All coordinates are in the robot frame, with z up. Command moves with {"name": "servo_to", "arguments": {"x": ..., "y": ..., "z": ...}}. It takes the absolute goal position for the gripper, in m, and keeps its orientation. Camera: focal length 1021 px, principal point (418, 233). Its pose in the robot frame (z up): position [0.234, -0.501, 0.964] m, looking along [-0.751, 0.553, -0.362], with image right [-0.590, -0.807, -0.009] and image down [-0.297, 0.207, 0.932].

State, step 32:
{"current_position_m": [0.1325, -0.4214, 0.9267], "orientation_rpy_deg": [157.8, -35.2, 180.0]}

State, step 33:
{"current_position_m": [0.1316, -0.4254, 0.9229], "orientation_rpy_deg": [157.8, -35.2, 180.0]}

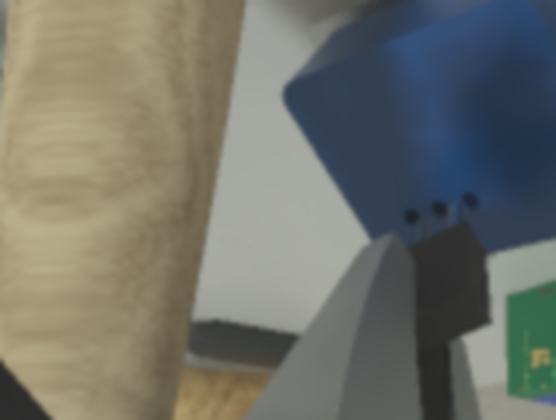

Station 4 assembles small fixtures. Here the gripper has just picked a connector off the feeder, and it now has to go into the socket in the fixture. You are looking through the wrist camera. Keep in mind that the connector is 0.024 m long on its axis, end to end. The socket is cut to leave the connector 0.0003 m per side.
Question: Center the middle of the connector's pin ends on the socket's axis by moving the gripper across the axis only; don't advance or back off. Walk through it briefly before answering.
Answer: Now at [0.1316, -0.4254, 0.9229]
Move by [0.0003, -0.0021, -0.0002]
x: 0.1316 + 0.0003 = 0.1319
y: -0.4254 - 0.0021 = -0.4275
z: 0.9229 - 0.0002 = 0.9227
Answer: {"name": "servo_to", "arguments": {"x": 0.1319, "y": -0.4275, "z": 0.9227}}

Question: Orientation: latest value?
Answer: [157.8, -35.2, 180.0]

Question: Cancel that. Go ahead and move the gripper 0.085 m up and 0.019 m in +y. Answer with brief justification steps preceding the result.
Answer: Now at [0.1316, -0.4254, 0.9229]
Move by [0.0000, 0.0190, 0.0850]
x: 0.1316 + 0.0000 = 0.1316
y: -0.4254 + 0.0190 = -0.4064
z: 0.9229 + 0.0850 = 1.0079
Answer: {"name": "servo_to", "arguments": {"x": 0.1316, "y": -0.4064, "z": 1.0079}}
